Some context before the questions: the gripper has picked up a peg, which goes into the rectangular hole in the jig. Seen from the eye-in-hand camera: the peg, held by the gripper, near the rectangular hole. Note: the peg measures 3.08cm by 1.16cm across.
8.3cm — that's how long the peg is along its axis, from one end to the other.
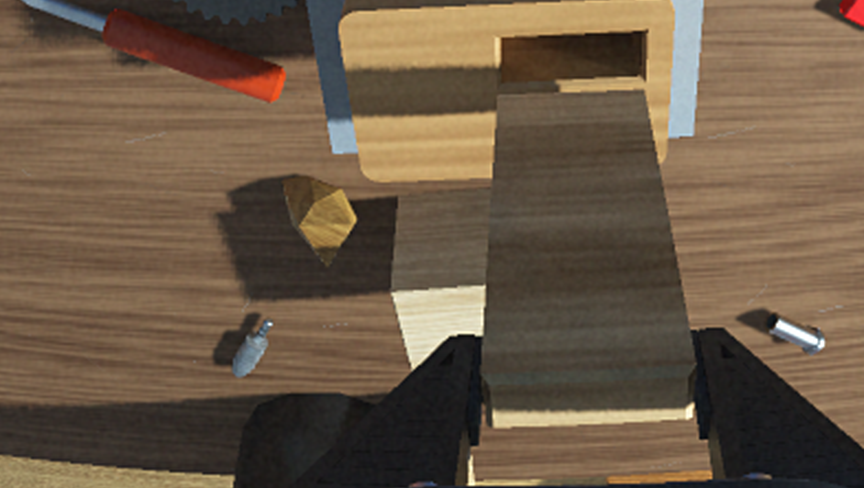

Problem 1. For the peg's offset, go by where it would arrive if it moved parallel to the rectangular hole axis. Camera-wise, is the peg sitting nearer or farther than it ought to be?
farther
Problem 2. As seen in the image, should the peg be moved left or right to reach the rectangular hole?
Right
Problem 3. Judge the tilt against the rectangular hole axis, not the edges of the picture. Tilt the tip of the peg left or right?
Left
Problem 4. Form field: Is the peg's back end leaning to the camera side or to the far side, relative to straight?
The back end leans 6.0° to the camera side.
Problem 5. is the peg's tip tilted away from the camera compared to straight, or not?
yes
